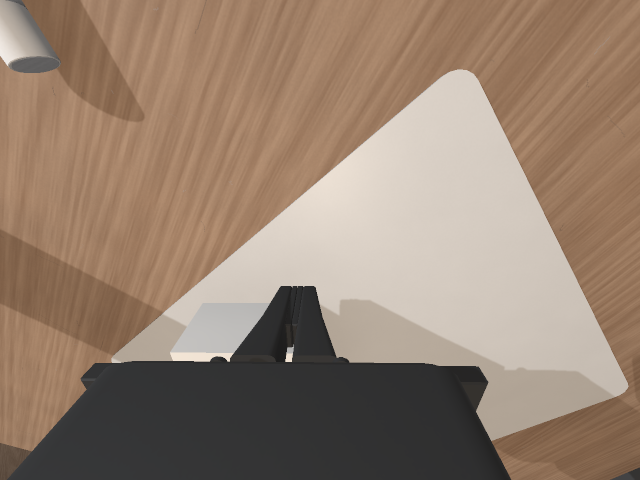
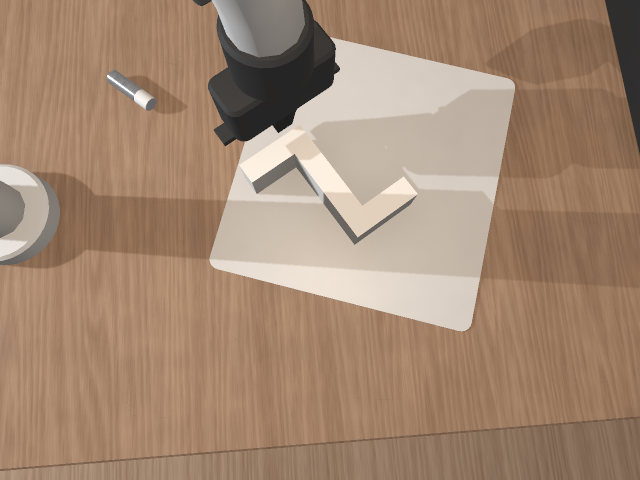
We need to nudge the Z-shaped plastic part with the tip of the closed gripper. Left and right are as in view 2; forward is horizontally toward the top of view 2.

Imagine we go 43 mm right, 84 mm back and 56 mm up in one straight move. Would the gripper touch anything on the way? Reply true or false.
true
